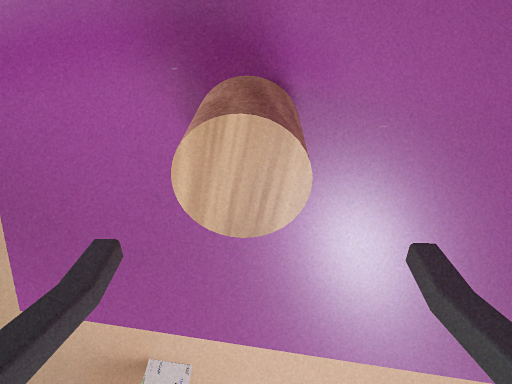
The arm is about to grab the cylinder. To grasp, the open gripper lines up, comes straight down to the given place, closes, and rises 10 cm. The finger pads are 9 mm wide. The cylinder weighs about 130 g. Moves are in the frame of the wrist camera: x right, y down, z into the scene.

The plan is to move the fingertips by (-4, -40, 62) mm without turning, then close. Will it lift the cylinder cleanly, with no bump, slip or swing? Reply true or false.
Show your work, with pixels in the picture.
Open fingertips: (159, 155) and (348, 156)
Their height above the table: 38 mm
Way in: clear.
The fingers overlap it by 30 mm from their tips.
Width at the pads: 63 mm
Once gripped, the pads press on it head-on.
Weight: about 130 g
Center of mass: (245, 151), 2 mm horizontally from the middle of where it's gripped
The pads can hold that.
Answer: true
